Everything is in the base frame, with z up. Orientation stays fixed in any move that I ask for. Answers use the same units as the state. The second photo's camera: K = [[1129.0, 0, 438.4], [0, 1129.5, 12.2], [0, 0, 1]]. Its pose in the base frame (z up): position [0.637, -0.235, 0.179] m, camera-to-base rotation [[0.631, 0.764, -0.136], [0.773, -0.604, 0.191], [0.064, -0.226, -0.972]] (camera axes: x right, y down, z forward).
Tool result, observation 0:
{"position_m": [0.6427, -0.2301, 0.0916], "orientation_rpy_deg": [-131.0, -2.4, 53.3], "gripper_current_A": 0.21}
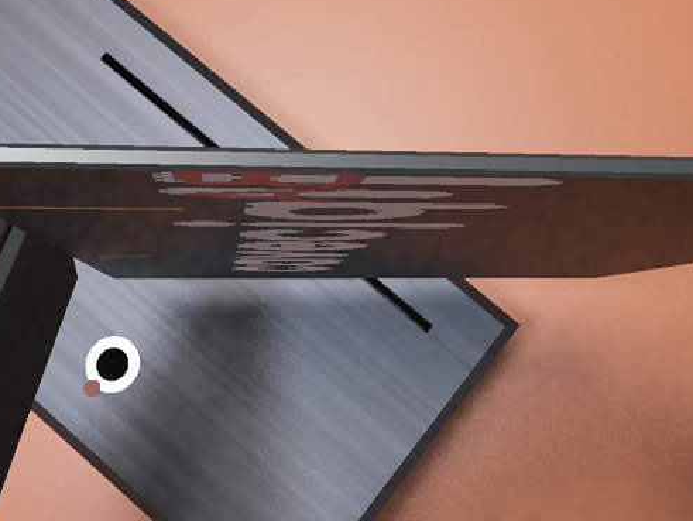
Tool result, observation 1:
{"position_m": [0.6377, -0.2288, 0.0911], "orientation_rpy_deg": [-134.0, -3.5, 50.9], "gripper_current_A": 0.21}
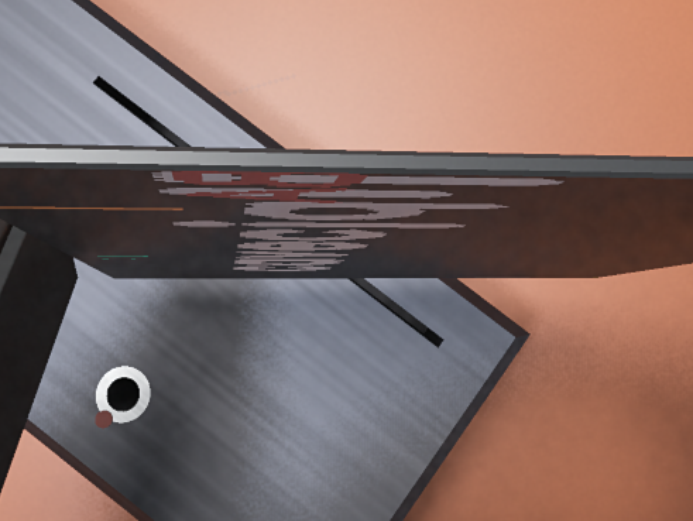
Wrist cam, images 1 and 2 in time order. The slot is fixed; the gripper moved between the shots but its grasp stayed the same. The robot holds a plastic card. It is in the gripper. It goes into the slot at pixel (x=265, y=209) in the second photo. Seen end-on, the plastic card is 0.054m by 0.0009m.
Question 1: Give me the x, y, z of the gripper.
[0.6377, -0.2288, 0.0911]
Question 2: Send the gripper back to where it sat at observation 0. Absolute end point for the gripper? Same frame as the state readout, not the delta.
[0.6427, -0.2301, 0.0916]
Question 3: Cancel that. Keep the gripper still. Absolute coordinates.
[0.6377, -0.2288, 0.0911]
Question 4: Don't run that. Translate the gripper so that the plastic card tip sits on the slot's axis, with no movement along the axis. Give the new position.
[0.6239, -0.2333, 0.0911]
